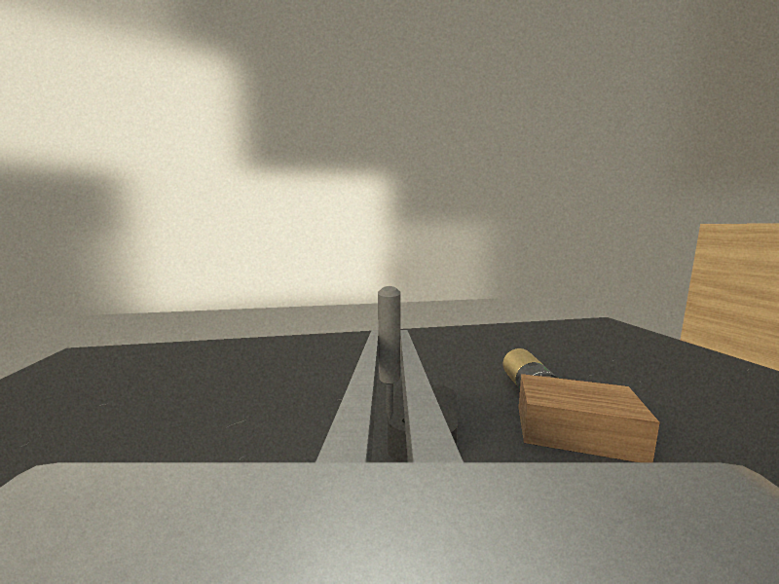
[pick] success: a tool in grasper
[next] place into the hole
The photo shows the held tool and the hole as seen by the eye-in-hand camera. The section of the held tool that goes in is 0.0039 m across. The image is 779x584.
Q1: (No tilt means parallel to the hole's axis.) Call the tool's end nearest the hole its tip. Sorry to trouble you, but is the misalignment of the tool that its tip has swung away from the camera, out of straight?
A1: Yes
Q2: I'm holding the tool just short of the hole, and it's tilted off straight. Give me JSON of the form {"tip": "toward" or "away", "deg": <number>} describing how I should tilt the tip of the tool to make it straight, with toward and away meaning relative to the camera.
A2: {"tip": "toward", "deg": 10}
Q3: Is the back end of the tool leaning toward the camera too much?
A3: Yes
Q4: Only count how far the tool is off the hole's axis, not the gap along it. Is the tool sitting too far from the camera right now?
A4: No
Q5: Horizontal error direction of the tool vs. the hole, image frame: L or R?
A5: L
